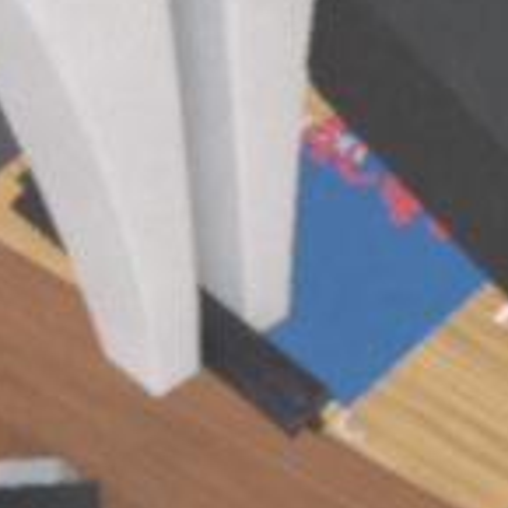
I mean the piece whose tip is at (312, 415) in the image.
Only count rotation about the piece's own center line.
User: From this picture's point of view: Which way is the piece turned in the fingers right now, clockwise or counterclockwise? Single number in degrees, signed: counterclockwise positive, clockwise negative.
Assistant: 19
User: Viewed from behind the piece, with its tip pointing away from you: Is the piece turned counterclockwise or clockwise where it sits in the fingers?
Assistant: Clockwise
